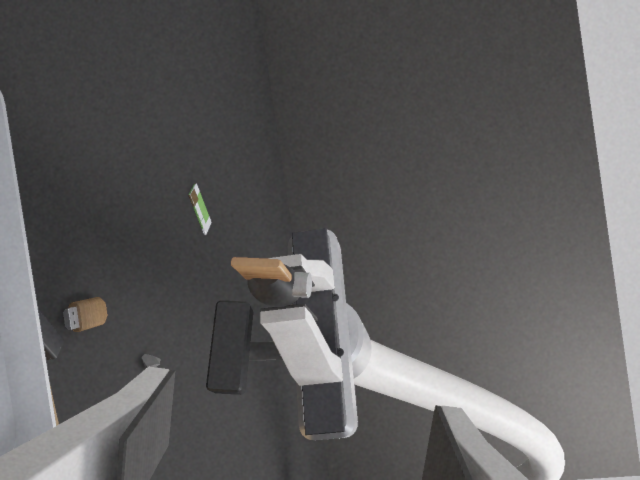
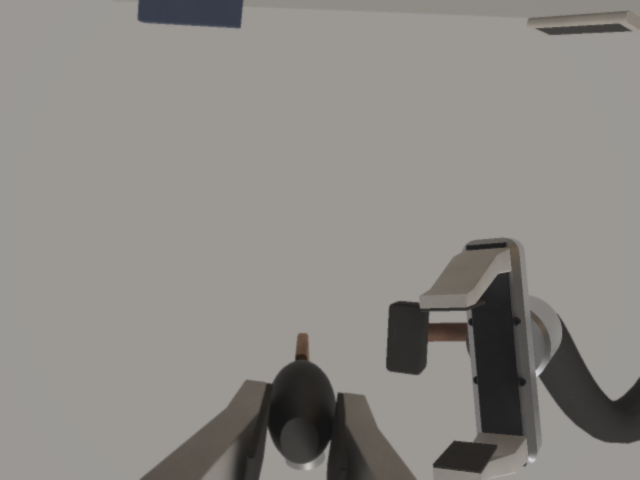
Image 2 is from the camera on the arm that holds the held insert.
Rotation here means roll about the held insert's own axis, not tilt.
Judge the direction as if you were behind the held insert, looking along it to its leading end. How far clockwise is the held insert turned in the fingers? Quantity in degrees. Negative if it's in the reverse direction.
-10

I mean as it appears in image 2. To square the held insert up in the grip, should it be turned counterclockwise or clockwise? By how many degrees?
clockwise, 10°

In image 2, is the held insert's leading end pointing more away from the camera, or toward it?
away
